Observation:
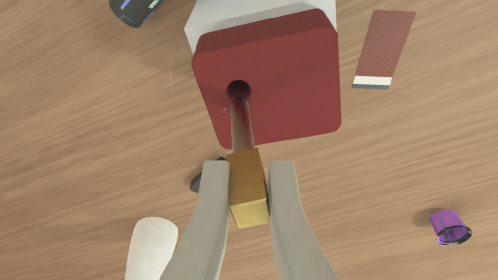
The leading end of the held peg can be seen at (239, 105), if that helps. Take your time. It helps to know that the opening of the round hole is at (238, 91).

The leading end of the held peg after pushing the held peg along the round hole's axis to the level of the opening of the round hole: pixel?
(239, 103)
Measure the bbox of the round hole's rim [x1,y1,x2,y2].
[226, 80, 250, 101]
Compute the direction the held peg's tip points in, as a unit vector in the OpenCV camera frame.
[-0.08, -0.61, 0.79]
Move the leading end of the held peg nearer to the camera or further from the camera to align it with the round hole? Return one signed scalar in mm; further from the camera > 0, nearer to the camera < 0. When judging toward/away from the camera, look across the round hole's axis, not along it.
-6.1
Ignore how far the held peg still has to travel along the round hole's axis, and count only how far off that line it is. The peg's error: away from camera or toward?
Away from the camera.
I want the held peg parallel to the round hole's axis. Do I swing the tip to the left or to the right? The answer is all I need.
right
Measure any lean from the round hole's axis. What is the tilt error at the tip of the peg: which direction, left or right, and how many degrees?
Left, 5°
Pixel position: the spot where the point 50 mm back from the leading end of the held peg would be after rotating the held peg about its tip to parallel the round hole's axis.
(235, 187)
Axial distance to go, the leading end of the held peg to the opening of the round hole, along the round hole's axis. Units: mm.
1.9 mm
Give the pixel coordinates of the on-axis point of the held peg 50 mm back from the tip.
(248, 185)
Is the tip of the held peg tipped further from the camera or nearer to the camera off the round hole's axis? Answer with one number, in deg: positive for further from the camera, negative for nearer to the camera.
+1
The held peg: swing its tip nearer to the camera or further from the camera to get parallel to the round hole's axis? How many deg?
nearer, 1°
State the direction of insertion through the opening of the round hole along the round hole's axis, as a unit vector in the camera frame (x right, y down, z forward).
[0.00, -0.63, 0.78]
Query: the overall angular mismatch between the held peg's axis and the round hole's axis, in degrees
5°
